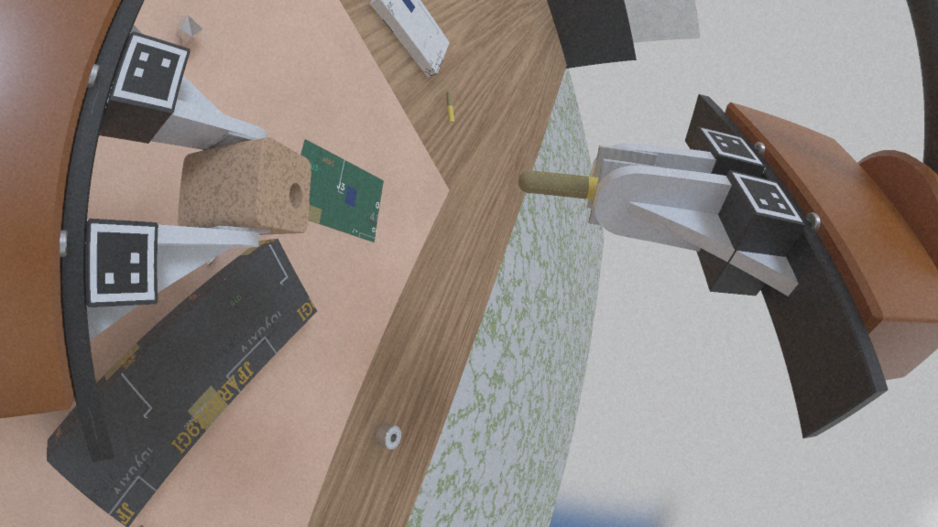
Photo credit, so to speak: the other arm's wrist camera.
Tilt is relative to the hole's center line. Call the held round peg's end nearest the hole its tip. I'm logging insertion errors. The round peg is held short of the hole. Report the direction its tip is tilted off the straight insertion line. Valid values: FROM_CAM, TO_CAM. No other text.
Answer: FROM_CAM
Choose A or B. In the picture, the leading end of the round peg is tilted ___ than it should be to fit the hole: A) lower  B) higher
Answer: B
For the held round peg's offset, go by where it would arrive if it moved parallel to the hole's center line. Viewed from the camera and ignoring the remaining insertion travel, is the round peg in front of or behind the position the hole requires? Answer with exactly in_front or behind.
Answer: in_front
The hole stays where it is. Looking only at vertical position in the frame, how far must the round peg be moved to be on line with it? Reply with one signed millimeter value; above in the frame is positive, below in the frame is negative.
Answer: -1.8 mm
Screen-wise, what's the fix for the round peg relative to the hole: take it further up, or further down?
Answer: Take it further down on the screen.
